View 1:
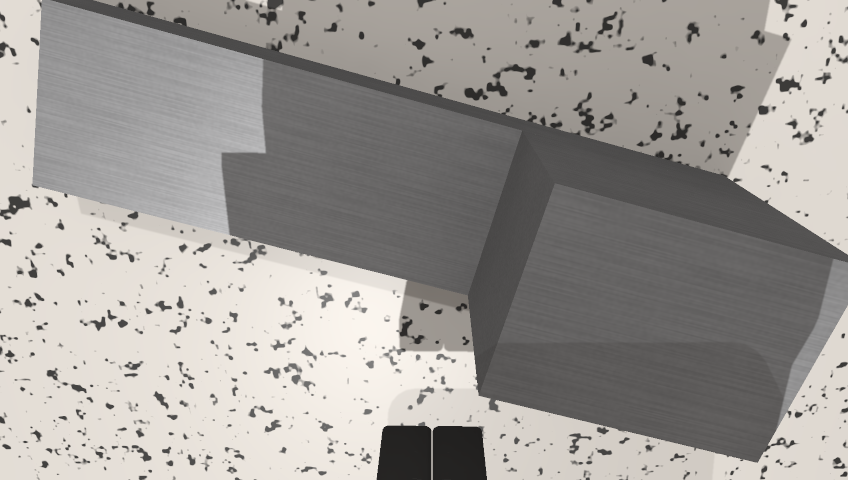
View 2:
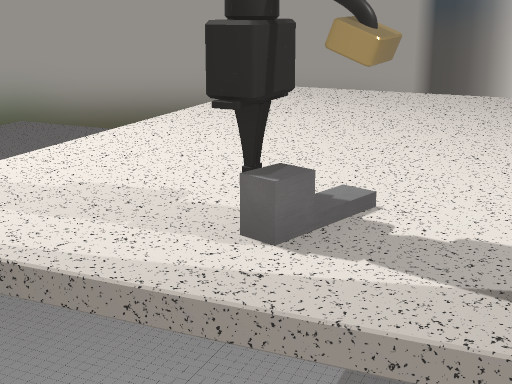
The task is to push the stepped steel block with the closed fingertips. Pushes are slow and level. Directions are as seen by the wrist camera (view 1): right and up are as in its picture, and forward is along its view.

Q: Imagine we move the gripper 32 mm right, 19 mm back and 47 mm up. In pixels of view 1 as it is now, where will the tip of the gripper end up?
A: [599, 227]

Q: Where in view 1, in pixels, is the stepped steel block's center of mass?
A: [495, 224]

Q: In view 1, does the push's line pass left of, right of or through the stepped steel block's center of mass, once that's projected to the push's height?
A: Right of it

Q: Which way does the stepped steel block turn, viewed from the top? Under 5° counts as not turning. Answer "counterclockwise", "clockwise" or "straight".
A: counterclockwise
